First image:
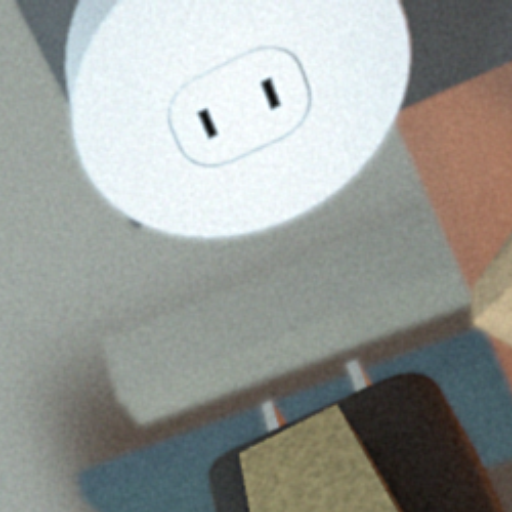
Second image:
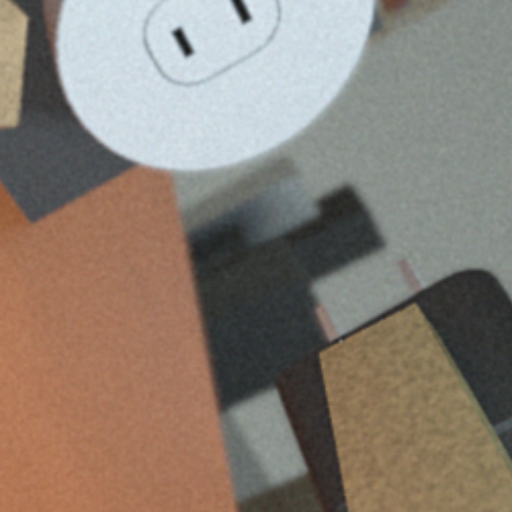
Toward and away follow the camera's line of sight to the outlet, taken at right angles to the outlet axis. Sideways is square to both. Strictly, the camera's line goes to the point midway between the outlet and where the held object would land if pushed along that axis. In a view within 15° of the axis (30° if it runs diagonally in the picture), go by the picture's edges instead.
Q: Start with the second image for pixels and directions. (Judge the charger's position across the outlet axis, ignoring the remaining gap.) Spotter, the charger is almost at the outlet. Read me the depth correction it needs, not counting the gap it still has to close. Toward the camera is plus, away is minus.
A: +3.2 mm
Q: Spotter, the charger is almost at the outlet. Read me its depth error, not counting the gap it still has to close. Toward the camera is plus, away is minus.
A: -3.2 mm
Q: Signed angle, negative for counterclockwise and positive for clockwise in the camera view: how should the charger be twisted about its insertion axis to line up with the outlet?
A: 7°
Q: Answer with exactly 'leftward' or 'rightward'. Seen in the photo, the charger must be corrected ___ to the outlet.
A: leftward
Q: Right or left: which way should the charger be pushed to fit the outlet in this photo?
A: It should be pushed to the left.
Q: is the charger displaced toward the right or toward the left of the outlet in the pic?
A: toward the right
